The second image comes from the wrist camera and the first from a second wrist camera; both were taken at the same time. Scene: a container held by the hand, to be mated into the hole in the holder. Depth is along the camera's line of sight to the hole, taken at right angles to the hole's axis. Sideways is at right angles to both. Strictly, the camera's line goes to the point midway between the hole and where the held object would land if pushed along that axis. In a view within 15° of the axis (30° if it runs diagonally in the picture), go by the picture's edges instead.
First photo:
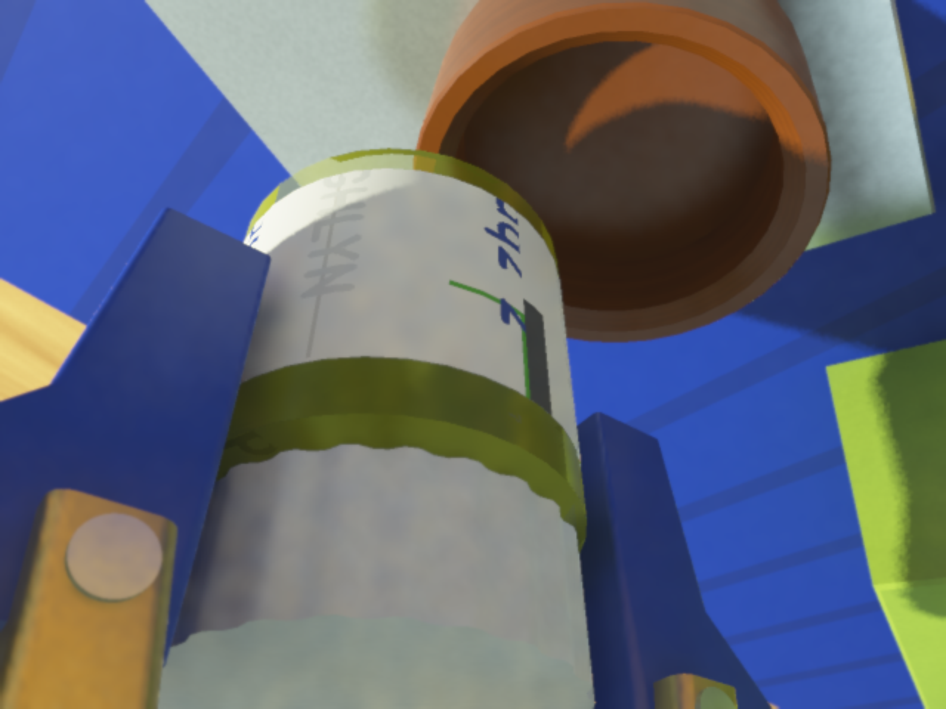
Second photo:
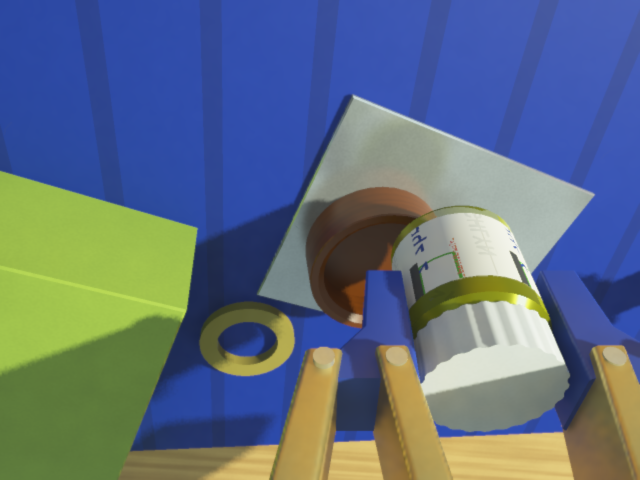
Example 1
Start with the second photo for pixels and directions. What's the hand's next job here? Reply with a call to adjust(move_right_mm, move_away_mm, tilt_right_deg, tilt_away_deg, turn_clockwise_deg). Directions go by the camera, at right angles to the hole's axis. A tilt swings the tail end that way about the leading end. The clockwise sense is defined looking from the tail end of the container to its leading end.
adjust(-21.9, 8.4, 8, -2, 0)
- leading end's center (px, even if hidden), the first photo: (402, 270)
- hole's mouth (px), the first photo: (611, 206)
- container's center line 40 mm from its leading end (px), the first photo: (376, 602)
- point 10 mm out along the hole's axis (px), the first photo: (609, 263)
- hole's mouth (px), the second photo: (383, 276)
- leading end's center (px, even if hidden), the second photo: (450, 249)
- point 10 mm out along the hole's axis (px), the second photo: (390, 296)
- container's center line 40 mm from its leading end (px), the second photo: (483, 361)
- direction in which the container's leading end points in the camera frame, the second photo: [0.00, -0.64, 0.77]
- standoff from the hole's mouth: 10.0 mm
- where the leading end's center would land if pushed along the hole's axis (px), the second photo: (440, 230)
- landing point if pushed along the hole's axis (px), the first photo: (418, 215)
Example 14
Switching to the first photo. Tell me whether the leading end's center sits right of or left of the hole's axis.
left
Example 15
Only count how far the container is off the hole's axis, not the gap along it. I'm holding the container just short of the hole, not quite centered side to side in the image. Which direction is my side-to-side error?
Leftward.
